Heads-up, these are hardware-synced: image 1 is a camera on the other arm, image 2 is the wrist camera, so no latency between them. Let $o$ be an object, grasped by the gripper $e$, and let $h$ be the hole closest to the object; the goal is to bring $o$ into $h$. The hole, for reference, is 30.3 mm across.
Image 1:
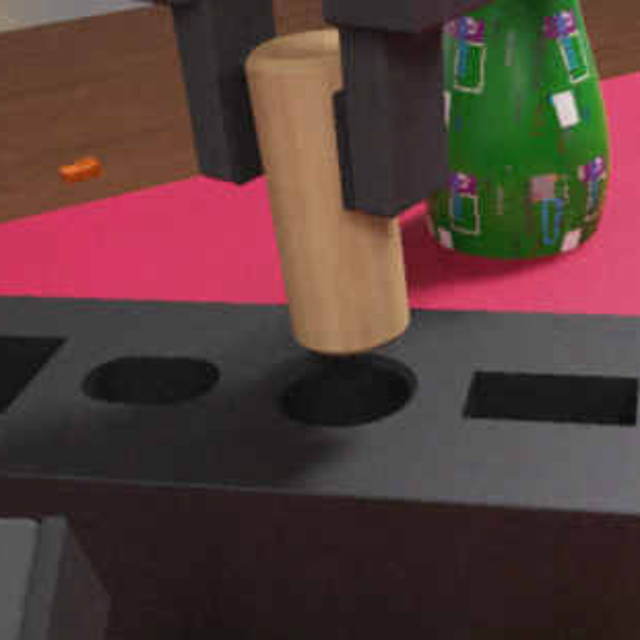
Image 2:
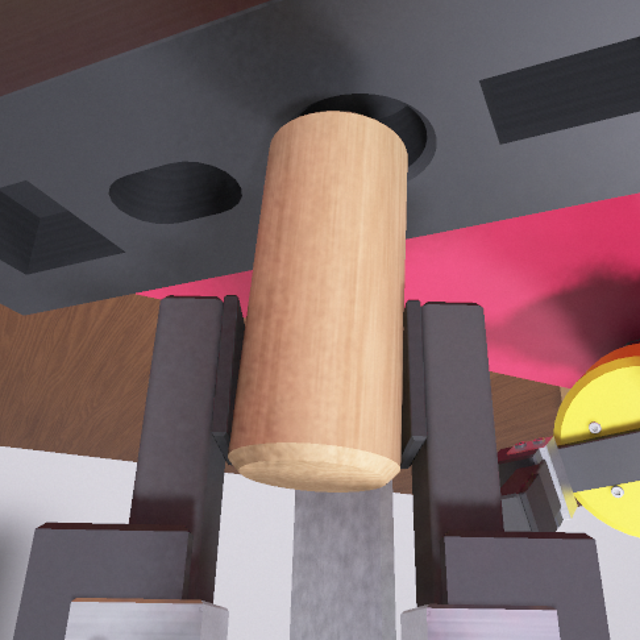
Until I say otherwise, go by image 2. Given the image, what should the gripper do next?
Swing the object's tail end 3° right, pivoting on its tip. Shift the object 4.1 mm right and 10.3 mm farther from the camera. Then slide it straight in.
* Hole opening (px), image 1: [344, 388]
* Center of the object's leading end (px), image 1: [352, 332]
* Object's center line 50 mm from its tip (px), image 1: [320, 118]
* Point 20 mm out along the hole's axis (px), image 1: [336, 310]
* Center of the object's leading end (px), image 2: [338, 150]
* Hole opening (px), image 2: [358, 148]
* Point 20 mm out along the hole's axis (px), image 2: [358, 225]
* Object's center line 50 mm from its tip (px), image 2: [320, 387]
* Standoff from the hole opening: 8.7 mm
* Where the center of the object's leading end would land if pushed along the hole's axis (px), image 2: [339, 116]
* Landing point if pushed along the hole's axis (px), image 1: [355, 364]
